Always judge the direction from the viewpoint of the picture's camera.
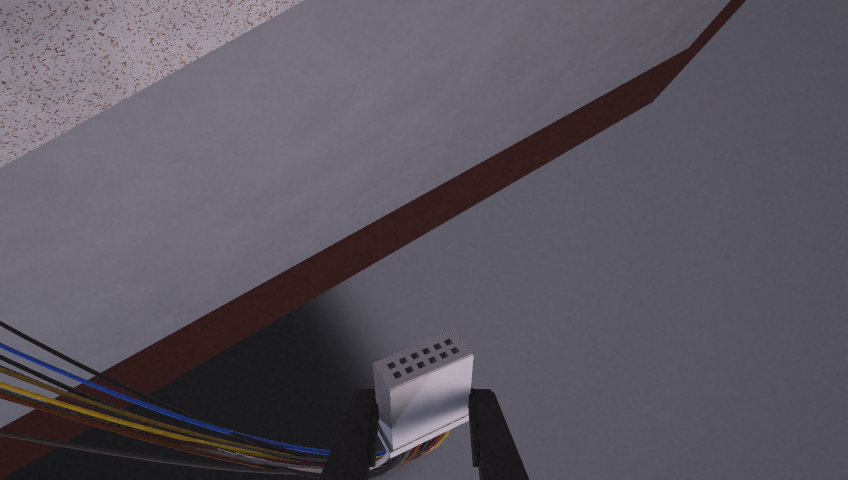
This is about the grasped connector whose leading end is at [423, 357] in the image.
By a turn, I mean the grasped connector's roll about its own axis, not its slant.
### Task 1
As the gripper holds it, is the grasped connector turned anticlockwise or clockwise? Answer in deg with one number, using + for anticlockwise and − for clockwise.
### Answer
28.5
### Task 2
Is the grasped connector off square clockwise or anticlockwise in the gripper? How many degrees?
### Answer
Anticlockwise, 28.5°
